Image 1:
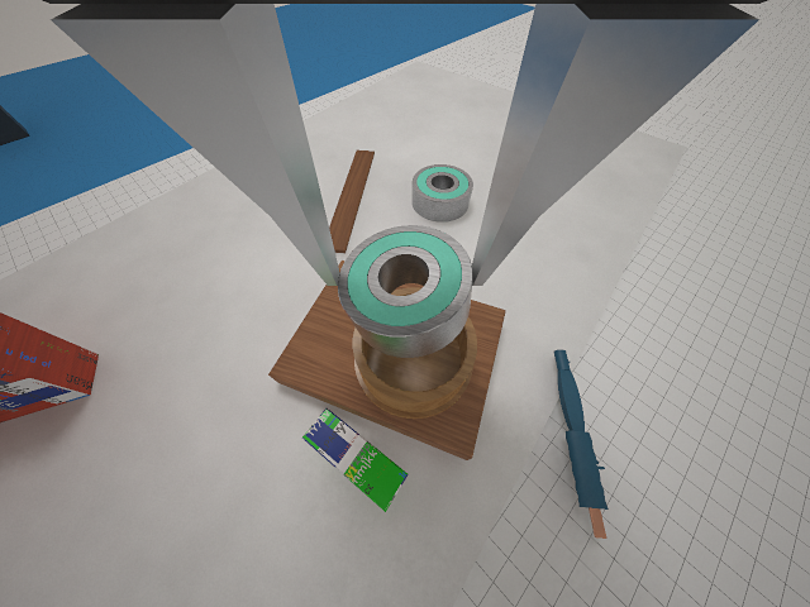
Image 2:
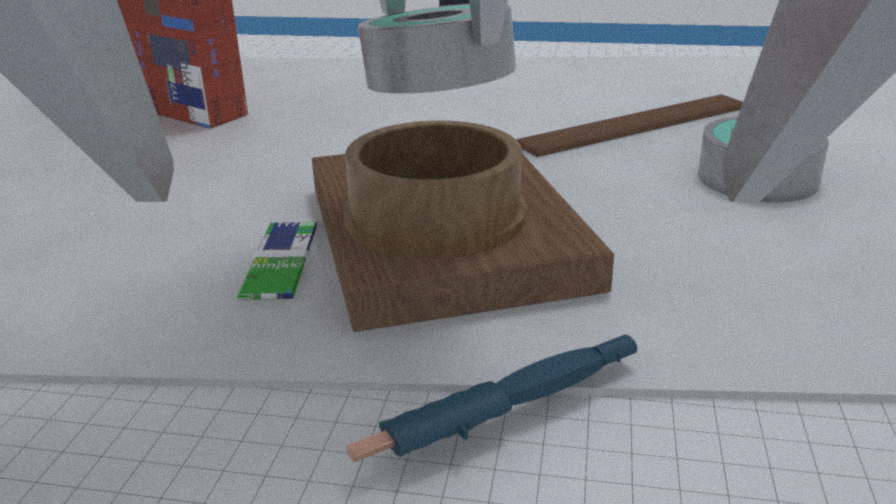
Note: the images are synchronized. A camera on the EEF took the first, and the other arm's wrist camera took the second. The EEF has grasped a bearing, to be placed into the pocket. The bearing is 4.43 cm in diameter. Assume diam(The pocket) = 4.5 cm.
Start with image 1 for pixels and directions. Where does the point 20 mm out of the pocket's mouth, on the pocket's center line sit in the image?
[416, 315]

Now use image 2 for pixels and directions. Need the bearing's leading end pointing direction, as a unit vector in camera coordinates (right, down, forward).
[0.12, 0.92, 0.38]

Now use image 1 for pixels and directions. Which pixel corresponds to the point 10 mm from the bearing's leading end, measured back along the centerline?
[406, 287]

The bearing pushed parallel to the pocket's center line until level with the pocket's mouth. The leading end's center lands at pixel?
[409, 327]

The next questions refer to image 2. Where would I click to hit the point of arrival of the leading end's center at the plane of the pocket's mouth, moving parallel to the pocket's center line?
[443, 143]

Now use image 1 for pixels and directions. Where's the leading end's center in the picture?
[410, 301]

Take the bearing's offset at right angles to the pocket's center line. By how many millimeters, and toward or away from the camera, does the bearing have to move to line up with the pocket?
5.1 mm toward the camera.

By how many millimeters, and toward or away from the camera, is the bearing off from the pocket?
5.1 mm away from the camera.

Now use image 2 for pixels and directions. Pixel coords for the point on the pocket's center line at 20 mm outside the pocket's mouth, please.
[431, 84]

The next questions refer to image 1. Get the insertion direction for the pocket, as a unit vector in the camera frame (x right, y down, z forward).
[0.00, 0.53, 0.85]

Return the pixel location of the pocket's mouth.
[414, 338]

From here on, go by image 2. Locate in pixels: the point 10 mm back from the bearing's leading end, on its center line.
[437, 41]

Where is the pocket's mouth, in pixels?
[433, 149]

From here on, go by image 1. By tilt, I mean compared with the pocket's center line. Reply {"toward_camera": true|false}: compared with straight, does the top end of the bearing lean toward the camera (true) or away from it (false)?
{"toward_camera": true}

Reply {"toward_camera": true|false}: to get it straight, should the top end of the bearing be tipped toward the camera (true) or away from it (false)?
{"toward_camera": false}

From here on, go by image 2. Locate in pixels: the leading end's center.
[441, 76]
